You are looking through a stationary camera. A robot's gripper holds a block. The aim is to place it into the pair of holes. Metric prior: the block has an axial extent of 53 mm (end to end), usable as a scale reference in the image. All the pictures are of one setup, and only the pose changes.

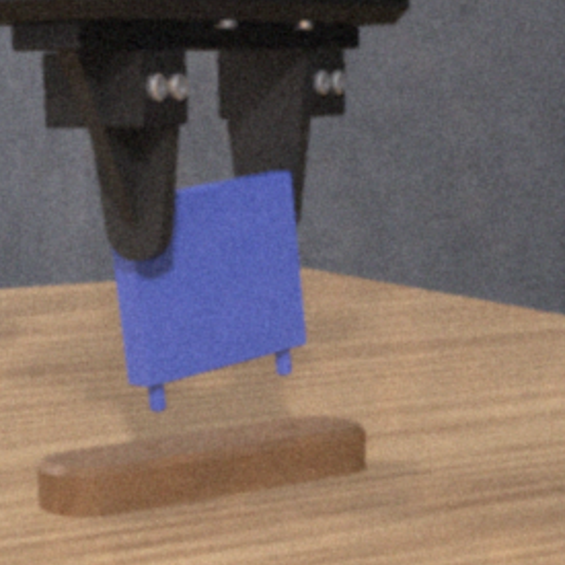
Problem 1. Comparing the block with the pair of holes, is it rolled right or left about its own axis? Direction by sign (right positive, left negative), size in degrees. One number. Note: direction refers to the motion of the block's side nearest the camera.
7.5

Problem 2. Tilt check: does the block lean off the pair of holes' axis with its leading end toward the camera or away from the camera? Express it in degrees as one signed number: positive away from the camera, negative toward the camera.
2.9

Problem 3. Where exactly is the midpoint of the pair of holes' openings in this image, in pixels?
(224, 436)

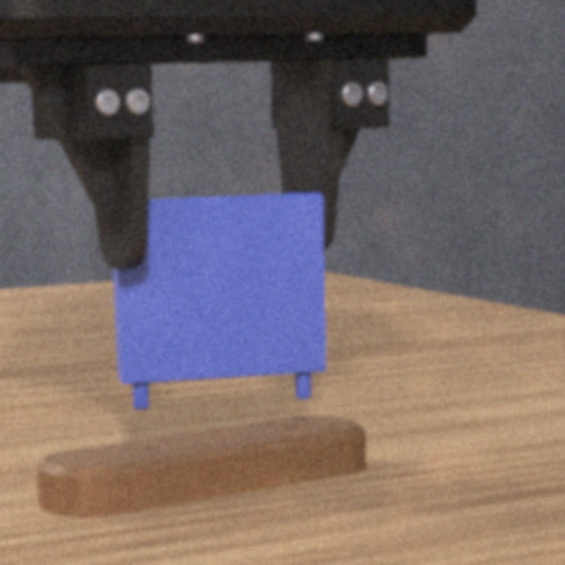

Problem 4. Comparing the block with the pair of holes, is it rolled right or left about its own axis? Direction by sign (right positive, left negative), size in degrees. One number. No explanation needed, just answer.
-20.9

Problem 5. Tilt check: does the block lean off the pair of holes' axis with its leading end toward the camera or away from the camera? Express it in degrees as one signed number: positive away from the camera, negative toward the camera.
-0.1

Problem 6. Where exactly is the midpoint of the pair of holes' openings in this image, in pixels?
(224, 436)

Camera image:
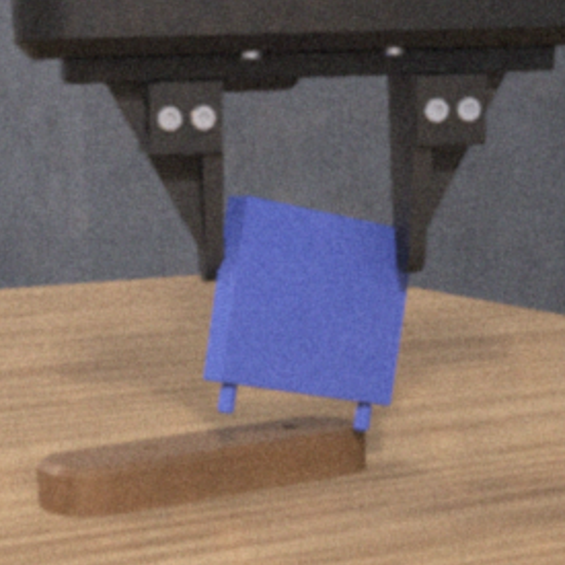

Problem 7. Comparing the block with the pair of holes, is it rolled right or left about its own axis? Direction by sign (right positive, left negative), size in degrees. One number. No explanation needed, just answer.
0.7

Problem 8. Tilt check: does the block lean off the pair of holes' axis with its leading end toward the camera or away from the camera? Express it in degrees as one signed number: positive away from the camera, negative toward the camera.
-9.3

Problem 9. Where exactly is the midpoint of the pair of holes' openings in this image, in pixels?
(224, 436)

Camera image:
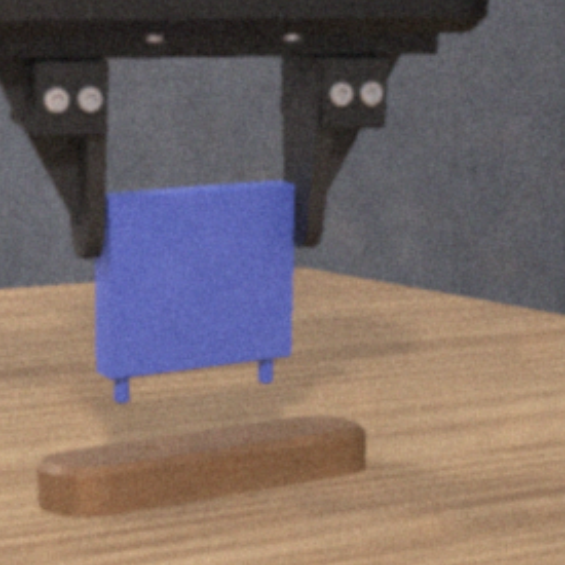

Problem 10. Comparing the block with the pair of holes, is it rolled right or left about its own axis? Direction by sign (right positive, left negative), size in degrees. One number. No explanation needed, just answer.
-2.7

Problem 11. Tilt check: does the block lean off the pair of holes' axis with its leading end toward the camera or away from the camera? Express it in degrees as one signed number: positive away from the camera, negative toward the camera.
5.8

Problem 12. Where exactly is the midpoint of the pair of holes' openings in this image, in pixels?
(224, 436)

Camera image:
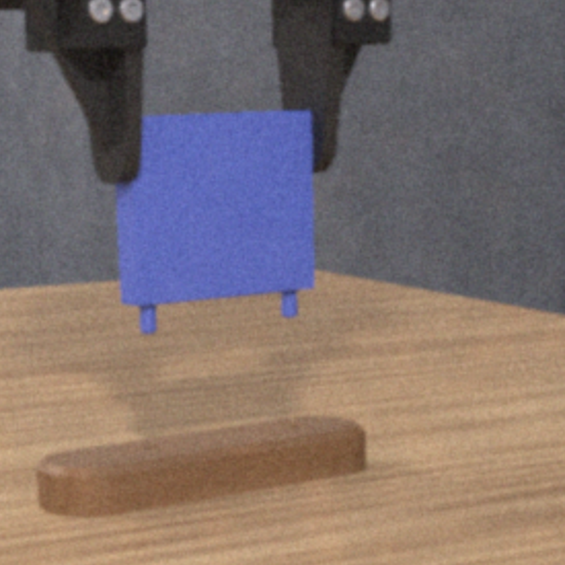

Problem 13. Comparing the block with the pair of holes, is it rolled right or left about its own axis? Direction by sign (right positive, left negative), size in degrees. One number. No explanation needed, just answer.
0.0

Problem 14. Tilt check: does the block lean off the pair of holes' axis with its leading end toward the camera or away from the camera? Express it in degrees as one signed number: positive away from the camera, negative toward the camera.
0.0

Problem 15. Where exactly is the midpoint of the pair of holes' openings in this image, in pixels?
(224, 436)

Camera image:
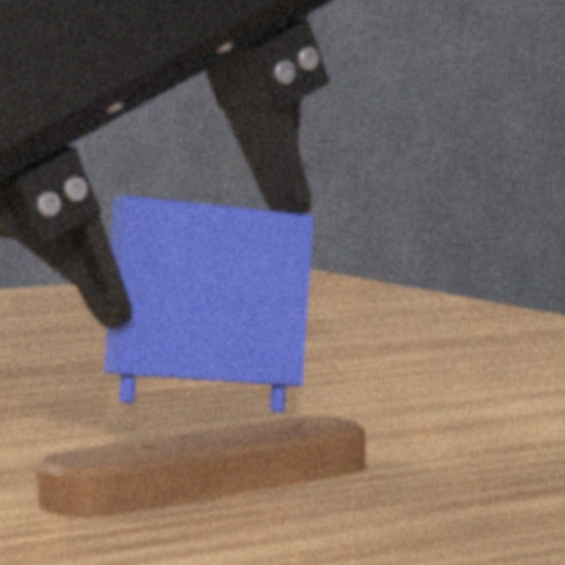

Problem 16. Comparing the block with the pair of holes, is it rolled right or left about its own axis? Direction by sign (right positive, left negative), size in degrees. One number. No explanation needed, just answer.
-10.1

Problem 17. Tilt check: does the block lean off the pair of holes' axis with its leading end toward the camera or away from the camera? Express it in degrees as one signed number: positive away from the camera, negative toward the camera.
-10.0

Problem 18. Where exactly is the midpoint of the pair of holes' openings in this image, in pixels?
(224, 436)

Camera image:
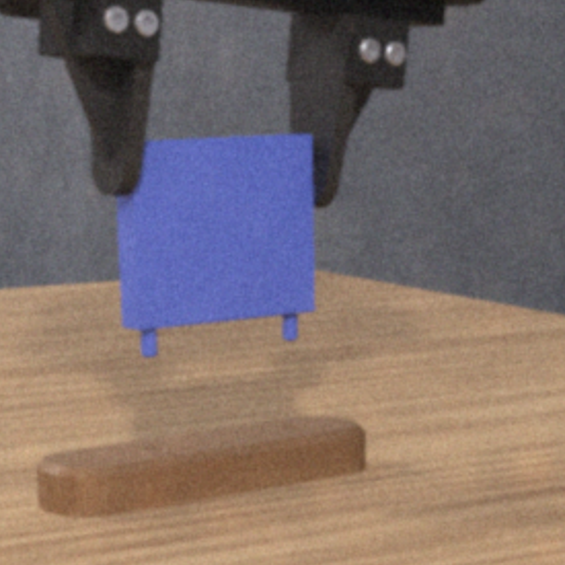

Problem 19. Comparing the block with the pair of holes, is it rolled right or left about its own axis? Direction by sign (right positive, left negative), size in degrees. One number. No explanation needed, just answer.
0.0

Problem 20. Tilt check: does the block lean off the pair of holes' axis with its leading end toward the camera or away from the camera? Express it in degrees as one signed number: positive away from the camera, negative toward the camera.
0.0

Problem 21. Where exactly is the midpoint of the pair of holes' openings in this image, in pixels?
(224, 436)

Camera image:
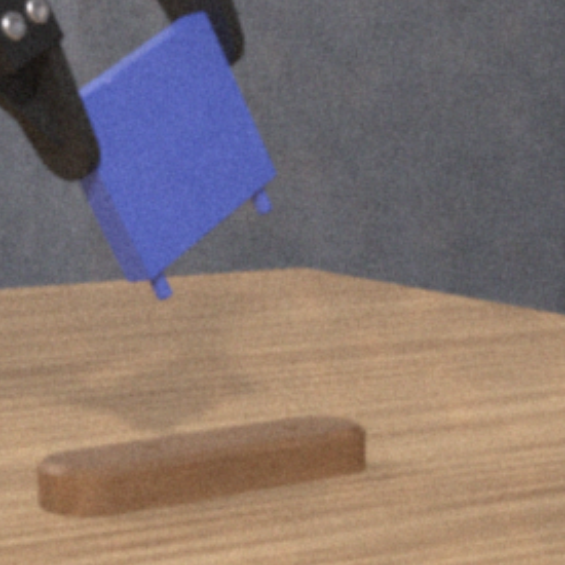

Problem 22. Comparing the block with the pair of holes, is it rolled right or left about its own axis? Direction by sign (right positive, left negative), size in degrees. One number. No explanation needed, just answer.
14.6

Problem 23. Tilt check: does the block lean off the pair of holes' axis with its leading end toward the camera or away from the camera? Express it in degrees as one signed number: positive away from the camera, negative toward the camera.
13.3

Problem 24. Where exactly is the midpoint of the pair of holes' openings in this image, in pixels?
(224, 436)
